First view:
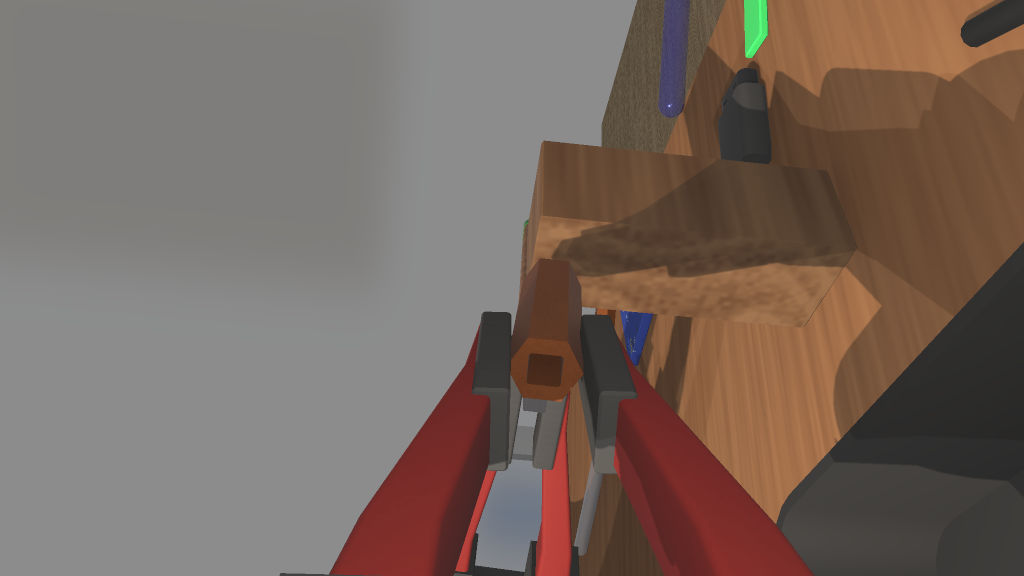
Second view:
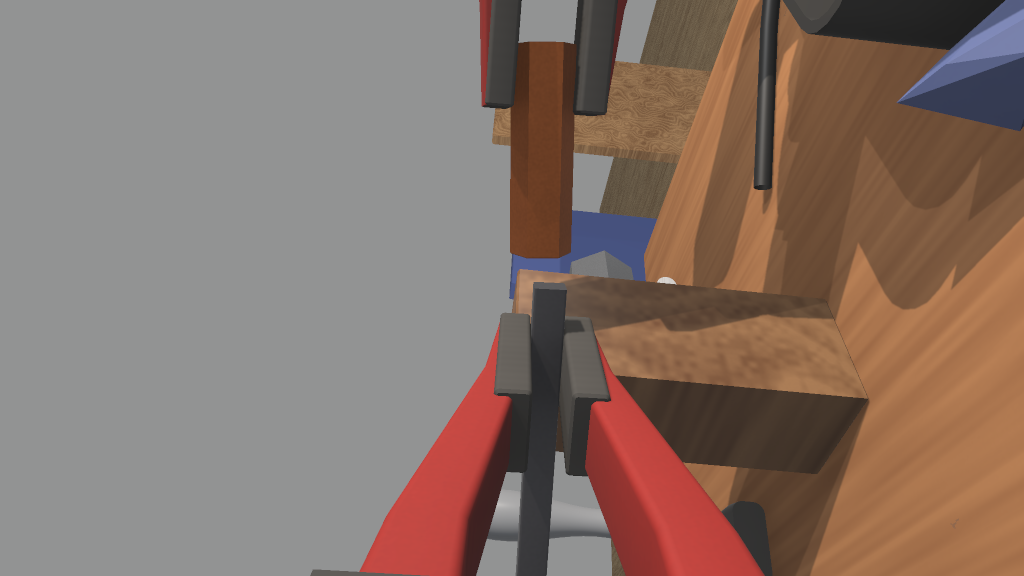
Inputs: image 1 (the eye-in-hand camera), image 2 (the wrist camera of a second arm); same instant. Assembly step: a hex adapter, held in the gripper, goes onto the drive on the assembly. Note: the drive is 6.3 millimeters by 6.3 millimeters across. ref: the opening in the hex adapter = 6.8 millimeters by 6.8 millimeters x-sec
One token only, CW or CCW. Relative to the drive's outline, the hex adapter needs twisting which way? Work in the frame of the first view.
CW
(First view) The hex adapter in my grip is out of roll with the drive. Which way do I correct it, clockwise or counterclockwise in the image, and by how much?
Clockwise, by 2°.
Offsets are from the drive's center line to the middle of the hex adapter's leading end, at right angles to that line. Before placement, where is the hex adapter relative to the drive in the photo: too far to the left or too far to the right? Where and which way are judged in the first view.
It's too far to the right.
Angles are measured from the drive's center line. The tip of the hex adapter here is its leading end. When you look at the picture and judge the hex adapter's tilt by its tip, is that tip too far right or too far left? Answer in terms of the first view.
The tip is too far right.
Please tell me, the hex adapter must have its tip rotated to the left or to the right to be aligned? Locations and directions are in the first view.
To the left.
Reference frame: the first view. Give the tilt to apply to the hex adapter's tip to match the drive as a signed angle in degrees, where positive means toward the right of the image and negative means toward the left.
-3°
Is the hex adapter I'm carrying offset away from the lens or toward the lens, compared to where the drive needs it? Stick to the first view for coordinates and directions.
It's offset toward the lens.
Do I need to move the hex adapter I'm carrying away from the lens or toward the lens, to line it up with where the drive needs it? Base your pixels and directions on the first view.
I need to move it away from the lens.
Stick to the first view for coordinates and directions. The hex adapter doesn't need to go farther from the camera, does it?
Yes, it does.
